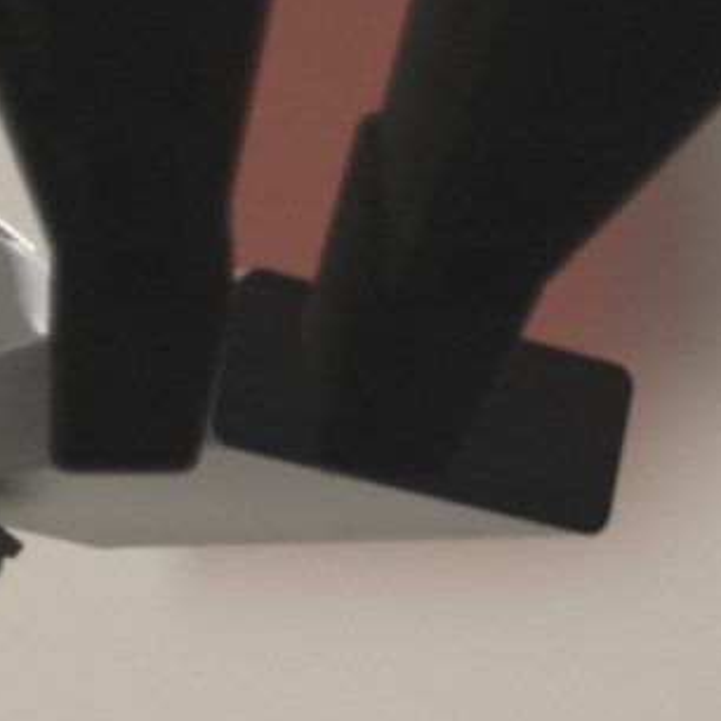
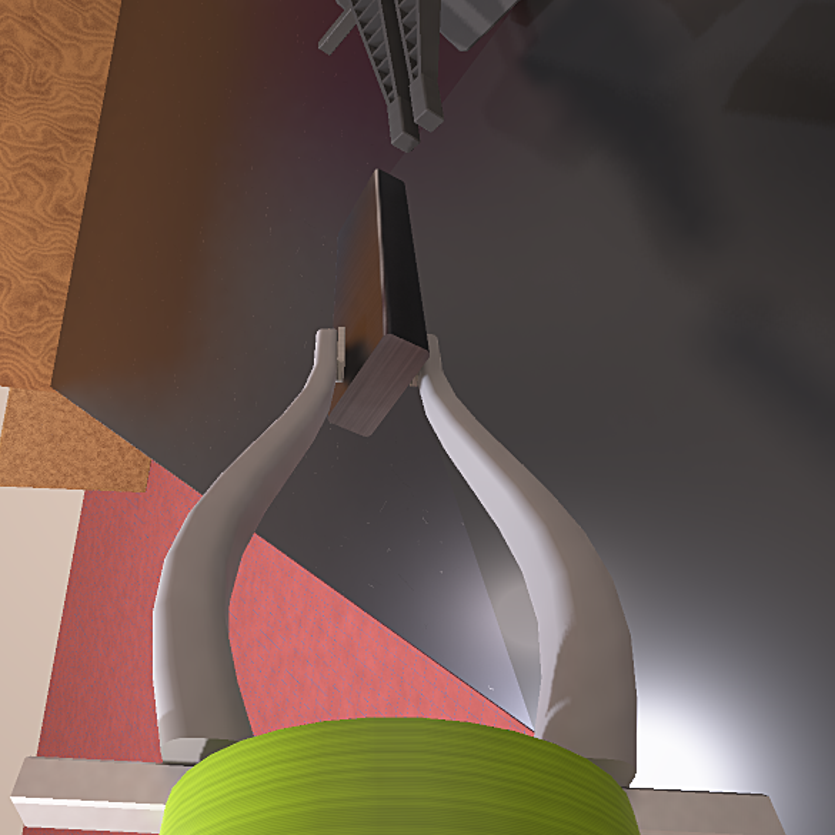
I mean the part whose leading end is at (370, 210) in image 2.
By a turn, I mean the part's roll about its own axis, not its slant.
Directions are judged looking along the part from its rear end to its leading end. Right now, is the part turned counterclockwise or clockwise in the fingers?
Clockwise
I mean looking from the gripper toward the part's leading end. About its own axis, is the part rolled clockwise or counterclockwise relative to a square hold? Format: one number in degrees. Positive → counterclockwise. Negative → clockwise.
-25
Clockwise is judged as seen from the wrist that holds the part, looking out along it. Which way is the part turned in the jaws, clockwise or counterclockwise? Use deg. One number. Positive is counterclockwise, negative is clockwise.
-25
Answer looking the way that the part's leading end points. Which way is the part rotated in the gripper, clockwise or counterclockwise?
Clockwise
